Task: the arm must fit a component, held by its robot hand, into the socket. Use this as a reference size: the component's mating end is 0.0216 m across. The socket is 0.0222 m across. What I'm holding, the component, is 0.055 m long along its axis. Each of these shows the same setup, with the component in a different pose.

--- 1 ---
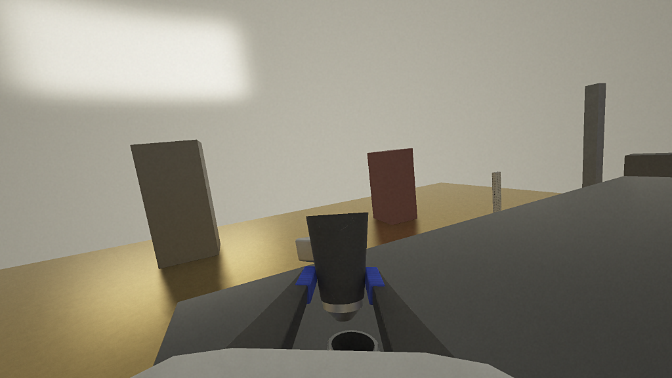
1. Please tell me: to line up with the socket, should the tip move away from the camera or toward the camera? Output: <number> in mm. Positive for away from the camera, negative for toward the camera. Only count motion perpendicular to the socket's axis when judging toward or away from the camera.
-3

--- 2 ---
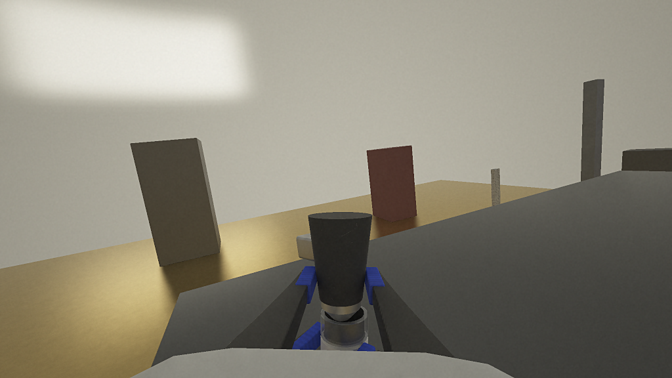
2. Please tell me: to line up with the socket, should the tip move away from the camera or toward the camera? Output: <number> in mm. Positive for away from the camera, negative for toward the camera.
6

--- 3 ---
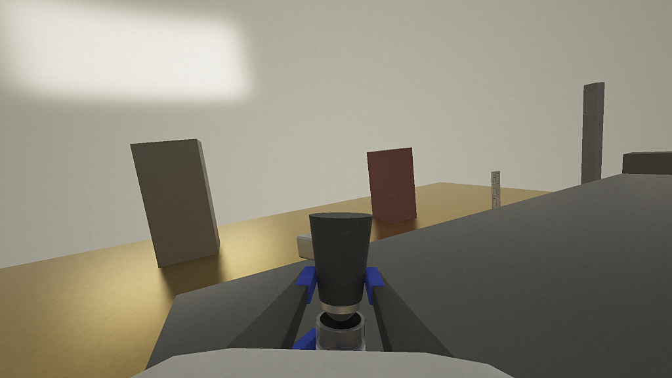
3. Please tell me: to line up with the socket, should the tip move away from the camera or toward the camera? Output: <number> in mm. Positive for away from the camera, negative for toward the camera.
0

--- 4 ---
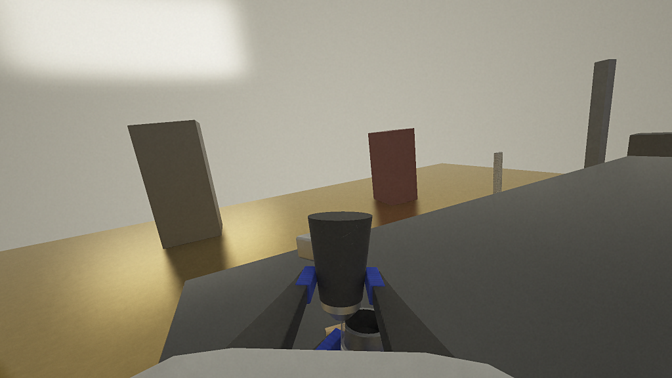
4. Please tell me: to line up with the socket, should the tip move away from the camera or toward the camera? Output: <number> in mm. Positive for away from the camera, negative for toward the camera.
-3

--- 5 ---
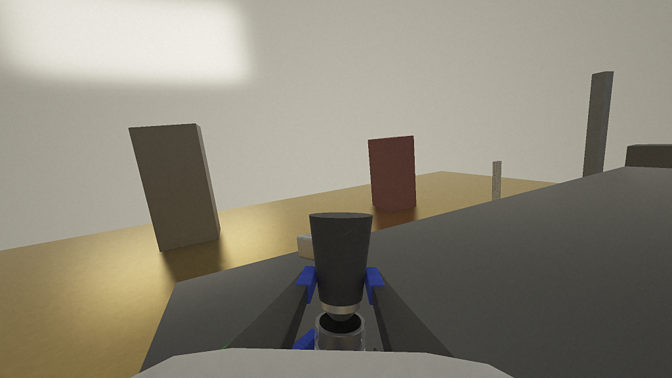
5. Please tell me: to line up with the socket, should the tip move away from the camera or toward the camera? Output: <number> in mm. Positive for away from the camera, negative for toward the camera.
-3

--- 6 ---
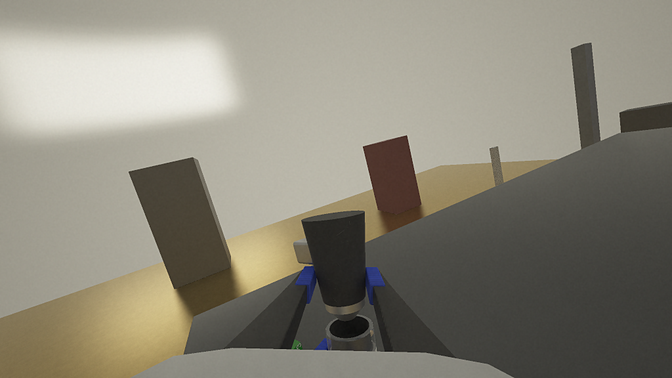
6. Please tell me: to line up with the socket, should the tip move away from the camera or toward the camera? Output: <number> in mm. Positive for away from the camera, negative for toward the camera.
3
